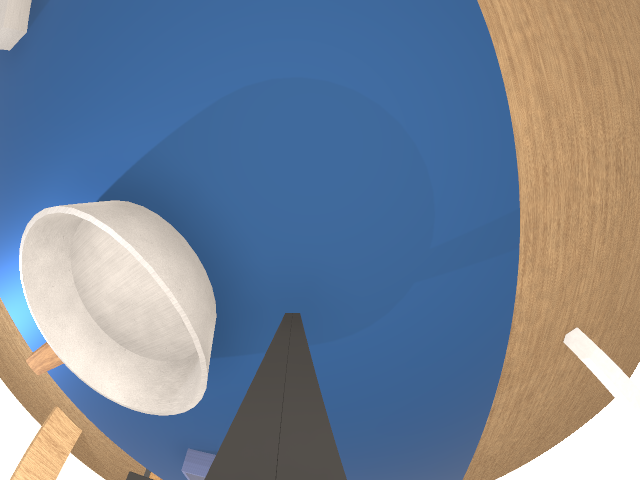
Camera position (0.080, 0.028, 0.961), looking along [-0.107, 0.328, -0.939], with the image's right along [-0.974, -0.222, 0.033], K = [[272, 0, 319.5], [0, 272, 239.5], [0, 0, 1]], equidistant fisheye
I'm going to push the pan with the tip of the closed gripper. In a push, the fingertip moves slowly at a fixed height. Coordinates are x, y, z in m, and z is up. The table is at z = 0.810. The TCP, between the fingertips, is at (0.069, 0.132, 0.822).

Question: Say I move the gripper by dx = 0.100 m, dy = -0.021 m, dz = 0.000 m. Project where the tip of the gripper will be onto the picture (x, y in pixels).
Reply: (147, 256)

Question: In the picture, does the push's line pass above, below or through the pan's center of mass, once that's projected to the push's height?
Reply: Above it

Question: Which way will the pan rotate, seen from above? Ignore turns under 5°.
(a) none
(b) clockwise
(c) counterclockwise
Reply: c

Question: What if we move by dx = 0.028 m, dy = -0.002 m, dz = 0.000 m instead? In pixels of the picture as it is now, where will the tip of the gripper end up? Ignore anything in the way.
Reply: (249, 307)

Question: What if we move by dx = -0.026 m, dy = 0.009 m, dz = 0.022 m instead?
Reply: (332, 358)
